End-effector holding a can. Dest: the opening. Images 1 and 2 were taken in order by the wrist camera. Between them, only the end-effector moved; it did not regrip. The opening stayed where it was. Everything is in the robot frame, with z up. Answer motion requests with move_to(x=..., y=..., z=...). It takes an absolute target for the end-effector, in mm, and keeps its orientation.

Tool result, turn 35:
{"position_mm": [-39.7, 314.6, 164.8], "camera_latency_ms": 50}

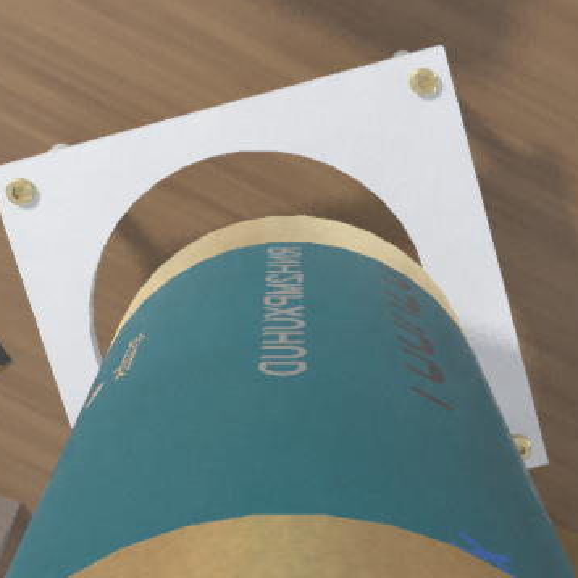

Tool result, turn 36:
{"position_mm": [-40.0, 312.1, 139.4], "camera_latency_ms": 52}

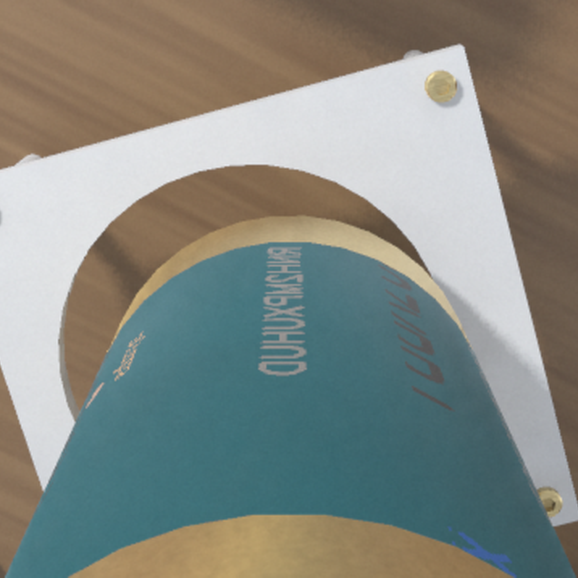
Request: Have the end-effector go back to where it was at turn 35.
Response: move_to(x=-39.7, y=314.6, z=164.8)
